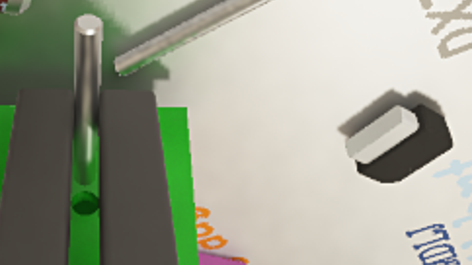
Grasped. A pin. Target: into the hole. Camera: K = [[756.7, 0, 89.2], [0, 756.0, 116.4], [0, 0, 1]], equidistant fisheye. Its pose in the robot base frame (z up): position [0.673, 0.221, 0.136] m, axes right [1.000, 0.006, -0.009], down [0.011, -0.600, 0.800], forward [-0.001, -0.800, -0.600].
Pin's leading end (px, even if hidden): (84, 177)
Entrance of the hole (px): (85, 203)
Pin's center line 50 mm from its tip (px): (88, 36)
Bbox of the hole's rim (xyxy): [71, 191, 99, 215]
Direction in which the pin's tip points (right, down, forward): [-0.02, 0.61, 0.79]
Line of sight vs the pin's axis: 33°
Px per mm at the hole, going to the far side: 3.4
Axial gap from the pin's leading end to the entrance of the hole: 8.4 mm
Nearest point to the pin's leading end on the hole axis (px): (85, 186)
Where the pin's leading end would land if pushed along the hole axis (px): (84, 195)

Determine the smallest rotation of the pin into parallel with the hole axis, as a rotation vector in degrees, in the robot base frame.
[1, 0, 1]

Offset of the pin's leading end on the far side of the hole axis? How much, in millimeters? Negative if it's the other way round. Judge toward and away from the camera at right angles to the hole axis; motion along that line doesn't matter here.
2.4

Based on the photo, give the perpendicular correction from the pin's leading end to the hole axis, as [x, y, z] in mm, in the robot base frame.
[0.2, 0.0, 2.4]

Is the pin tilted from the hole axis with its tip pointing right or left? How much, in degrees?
Left, 1°

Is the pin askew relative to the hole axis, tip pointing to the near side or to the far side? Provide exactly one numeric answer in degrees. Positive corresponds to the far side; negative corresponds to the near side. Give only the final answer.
-1
